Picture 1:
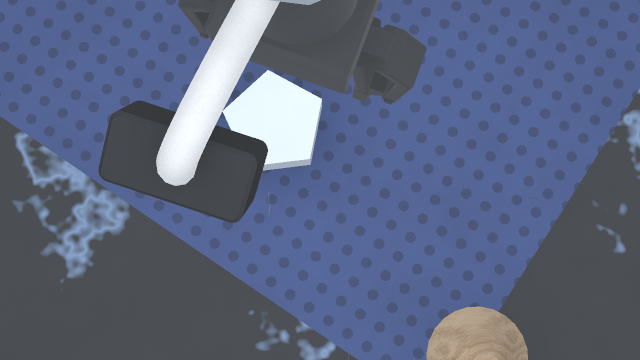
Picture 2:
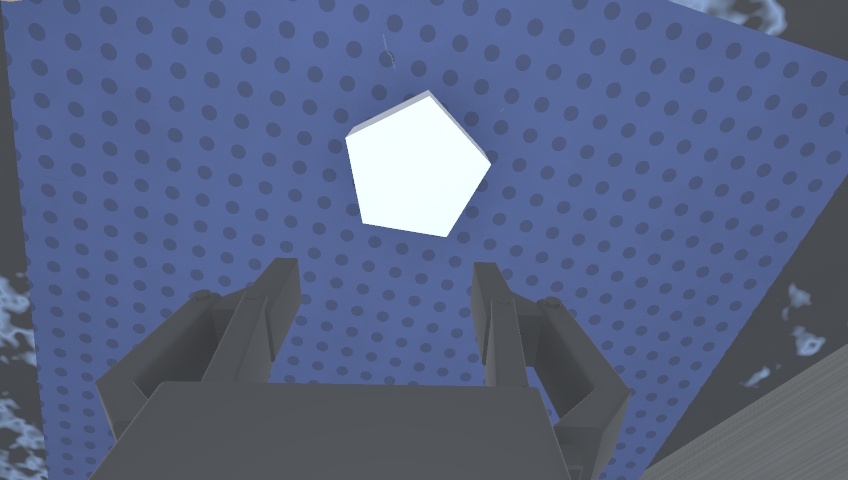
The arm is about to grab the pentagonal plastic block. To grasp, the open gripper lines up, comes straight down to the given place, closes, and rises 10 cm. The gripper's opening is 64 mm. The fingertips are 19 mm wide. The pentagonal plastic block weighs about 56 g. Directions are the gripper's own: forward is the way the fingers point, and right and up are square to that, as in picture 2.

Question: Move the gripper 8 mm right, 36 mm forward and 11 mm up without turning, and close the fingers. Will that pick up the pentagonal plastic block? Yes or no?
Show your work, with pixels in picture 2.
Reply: Open fingertips: [337, 217] and [484, 220]
Their height above the table: 28 mm
Way in: clear.
Between the pads: nothing. They close 4 mm short of it.
Answer: No

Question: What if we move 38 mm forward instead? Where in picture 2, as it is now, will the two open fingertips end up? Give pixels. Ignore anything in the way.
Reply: [320, 239] and [462, 242]

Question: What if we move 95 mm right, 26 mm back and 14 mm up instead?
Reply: [584, 289] and [788, 293]

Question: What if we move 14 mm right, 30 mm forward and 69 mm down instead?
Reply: [353, 372] and [482, 374]

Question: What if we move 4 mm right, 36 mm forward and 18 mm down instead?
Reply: [330, 276] and [468, 279]
